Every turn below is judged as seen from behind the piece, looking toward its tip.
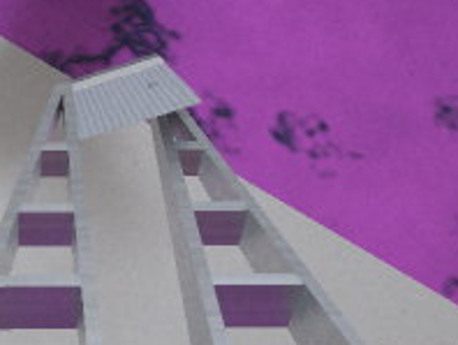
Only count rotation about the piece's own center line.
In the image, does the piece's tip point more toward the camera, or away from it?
away

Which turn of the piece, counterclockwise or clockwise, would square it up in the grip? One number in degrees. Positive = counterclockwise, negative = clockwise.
-18

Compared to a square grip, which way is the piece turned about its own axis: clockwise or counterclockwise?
counterclockwise
